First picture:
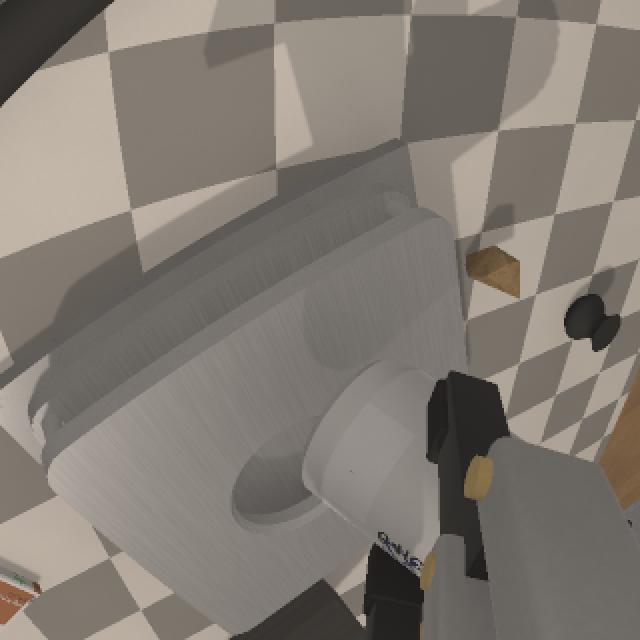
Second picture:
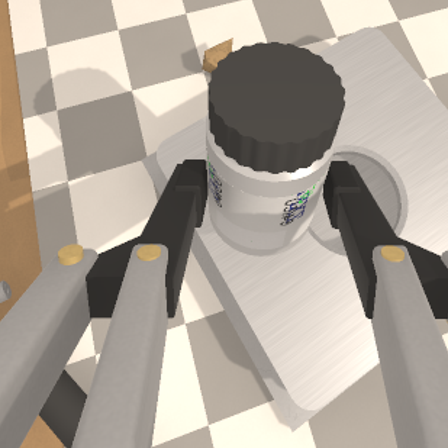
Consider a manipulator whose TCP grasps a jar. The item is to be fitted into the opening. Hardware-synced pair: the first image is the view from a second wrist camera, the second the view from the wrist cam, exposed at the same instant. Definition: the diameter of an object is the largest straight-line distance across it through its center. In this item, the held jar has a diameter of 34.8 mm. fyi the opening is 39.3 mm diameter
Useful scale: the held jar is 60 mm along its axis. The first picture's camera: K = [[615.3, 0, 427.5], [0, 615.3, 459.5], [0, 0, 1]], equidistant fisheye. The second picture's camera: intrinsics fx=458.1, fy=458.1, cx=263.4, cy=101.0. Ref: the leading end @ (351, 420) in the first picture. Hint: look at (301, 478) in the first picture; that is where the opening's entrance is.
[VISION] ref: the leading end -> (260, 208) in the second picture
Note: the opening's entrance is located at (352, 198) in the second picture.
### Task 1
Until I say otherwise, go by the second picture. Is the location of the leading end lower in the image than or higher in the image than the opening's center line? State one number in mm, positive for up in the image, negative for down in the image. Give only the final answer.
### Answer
-7

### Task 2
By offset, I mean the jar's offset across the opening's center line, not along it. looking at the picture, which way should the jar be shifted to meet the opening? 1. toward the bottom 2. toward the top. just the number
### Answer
2
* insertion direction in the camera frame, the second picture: [-0.04, 0.39, 0.92]
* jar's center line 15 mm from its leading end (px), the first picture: (404, 460)
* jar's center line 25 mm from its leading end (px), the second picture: (266, 168)

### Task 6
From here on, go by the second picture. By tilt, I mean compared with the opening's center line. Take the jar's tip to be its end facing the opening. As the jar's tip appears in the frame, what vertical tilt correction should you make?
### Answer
Tip tilted up

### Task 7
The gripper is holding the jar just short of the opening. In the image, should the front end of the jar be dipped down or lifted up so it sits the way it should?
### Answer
up
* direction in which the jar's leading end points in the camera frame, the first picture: [-0.79, -0.57, 0.24]
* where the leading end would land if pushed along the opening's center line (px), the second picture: (258, 217)

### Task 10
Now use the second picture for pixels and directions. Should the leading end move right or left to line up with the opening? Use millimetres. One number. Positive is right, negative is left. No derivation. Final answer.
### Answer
36

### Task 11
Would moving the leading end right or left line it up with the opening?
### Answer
right
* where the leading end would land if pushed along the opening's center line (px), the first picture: (306, 371)

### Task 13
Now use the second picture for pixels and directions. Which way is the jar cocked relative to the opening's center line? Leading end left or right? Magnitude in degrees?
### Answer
2 degrees left
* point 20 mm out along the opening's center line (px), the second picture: (365, 187)
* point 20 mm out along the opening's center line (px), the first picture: (339, 528)

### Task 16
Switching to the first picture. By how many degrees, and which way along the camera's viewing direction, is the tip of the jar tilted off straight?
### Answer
13° toward the camera

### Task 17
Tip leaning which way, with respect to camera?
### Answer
Toward the camera.
